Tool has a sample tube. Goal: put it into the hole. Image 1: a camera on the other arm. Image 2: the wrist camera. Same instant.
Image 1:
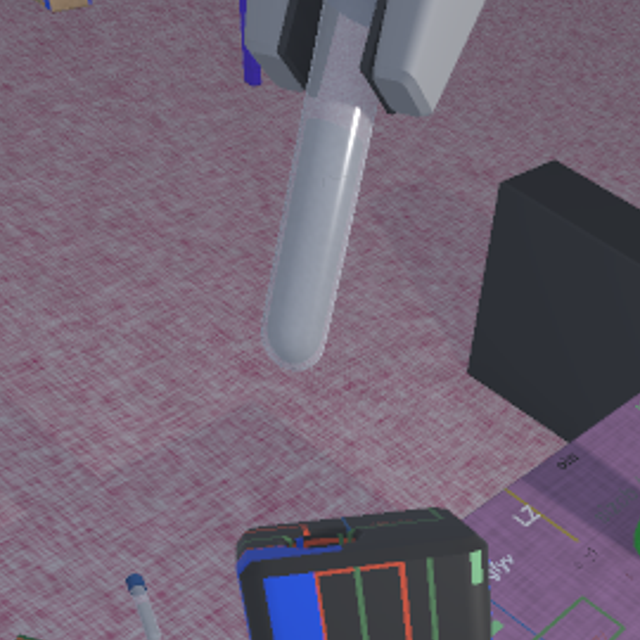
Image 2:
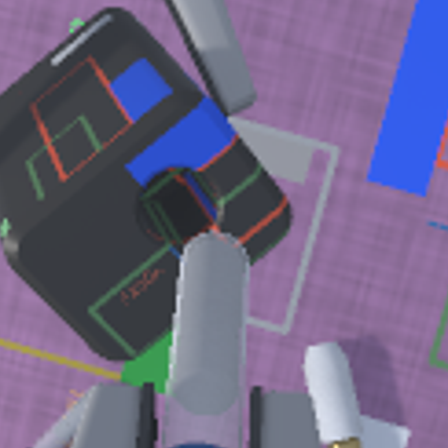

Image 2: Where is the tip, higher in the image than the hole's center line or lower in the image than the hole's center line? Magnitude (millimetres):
higher, 2.4 mm
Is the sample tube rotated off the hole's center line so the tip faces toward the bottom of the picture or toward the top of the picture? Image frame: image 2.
up
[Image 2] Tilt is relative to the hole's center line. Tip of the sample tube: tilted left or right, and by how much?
Right by 16°
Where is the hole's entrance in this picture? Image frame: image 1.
x=321, y=537
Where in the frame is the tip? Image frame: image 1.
x=286, y=368
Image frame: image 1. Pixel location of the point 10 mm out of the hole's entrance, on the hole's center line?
x=311, y=466
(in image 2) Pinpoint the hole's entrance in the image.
x=179, y=207
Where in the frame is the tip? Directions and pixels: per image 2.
x=216, y=246
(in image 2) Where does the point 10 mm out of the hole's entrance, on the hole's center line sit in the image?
x=194, y=231
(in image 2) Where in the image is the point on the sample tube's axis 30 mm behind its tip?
x=204, y=409
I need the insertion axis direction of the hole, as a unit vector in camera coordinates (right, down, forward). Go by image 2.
[-0.32, -0.51, 0.80]
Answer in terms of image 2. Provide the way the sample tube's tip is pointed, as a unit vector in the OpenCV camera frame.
[-0.04, -0.73, 0.68]
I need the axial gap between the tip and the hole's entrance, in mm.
22.9 mm
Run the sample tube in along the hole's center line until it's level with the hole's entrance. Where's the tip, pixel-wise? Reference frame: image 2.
x=179, y=191
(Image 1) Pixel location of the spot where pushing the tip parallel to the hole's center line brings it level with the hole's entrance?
x=312, y=541
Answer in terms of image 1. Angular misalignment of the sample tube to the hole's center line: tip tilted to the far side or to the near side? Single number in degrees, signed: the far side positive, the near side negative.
-5
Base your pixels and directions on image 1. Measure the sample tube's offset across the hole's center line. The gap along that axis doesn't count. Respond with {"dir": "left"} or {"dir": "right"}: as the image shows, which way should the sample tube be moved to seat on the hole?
{"dir": "right"}
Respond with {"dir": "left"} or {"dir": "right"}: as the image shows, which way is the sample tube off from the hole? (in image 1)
{"dir": "left"}
